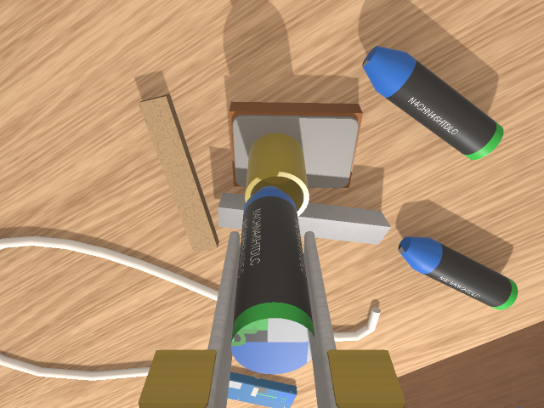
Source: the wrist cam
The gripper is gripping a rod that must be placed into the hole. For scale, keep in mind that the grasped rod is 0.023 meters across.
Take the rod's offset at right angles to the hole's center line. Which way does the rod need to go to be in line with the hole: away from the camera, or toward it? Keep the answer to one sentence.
It needs to go away from the camera.

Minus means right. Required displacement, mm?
-3.4 mm

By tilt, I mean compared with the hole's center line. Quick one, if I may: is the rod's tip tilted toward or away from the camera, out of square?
Away

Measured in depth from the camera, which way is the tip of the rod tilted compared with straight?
Away from the camera

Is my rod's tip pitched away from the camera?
Yes.
